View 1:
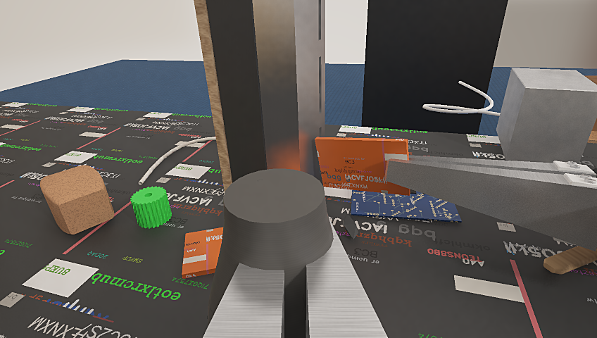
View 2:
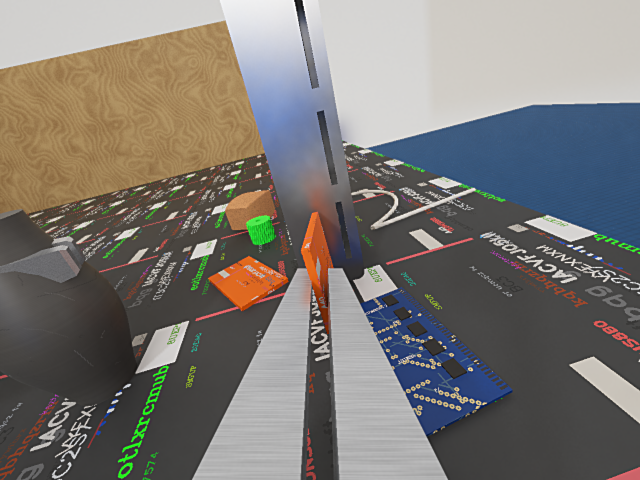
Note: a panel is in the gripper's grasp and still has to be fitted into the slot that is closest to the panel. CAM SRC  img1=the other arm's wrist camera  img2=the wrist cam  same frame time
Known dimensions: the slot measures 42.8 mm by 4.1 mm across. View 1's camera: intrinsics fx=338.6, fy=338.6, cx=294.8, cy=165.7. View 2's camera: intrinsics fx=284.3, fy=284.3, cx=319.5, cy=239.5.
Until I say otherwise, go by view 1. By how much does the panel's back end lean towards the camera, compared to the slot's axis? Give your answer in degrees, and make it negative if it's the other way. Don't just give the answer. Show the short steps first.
If it were straight, the panel would be seen about 68° from end-on
It's seen about 64° from end-on
Its back end leans 68 - 64 = 4° closer to the camera, so its tip points farther from the camera
=> 4

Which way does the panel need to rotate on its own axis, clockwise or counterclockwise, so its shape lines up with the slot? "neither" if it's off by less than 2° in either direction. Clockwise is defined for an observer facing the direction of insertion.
clockwise

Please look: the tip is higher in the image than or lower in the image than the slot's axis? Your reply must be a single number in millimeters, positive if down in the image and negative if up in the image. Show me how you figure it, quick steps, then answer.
Tip at (320, 162), slot at (320, 151)
Gap along the axis ≈ 6.2 mm
Pushed straight in, it lands at (313, 161)
Its miss has a component of 10.9 px down in the image
Scale that way ≈ 1.23 px/mm
Offset = 10.9 / 1.23 = 8.9 mm
=> 8.9

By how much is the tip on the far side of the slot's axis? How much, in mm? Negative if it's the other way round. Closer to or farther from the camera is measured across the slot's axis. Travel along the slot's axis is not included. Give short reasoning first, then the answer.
View 1: tip at (320, 162), slot at (320, 151)
View 2: tip at (323, 242), slot at (343, 231)
Let g be the gap along the axis, d the offset away from view 1's camera, and s the offset downward in view 1
s ≈ 8.8 mm
In view 1 it looks 1.3 mm out along the axis: 0.93 g + 0.37 d - 0.01 s = 1.3
In view 2 it looks -14.6 mm across the axis (right is positive): 0.89 d - 0.46 s = -14.6
Solving: g = 6.2 mm, d = -11.9 mm
=> -11.9

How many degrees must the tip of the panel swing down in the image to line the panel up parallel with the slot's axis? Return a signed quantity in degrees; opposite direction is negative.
-7

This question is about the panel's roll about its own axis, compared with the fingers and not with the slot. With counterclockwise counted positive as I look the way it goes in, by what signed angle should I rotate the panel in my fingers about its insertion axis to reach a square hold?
-15°

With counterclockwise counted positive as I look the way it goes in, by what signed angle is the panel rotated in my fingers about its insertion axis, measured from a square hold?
15°
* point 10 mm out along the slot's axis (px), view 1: (331, 153)
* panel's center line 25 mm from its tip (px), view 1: (349, 164)
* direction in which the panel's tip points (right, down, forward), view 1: [-0.86, -0.06, 0.50]
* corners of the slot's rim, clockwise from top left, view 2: (335, 202), (341, 201), (352, 257), (346, 258)
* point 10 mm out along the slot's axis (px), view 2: (345, 238)
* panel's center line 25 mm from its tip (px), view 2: (322, 256)
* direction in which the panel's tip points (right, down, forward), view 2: [0.04, -0.32, 0.95]
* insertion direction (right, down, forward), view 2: [0.00, -0.45, 0.89]
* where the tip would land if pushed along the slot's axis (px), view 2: (323, 238)

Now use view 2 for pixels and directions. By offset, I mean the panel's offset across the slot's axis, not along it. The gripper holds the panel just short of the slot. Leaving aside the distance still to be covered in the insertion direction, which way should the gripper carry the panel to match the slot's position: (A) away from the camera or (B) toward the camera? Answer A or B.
B

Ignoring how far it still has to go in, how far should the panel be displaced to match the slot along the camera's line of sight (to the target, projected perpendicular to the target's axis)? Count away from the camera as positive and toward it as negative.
-3.6 mm

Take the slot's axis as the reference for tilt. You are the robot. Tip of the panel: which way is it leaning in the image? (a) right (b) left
a

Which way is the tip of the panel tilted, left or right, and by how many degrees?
Right, 2 degrees

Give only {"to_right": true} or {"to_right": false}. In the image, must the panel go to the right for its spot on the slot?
{"to_right": true}

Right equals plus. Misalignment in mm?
-14.3 mm
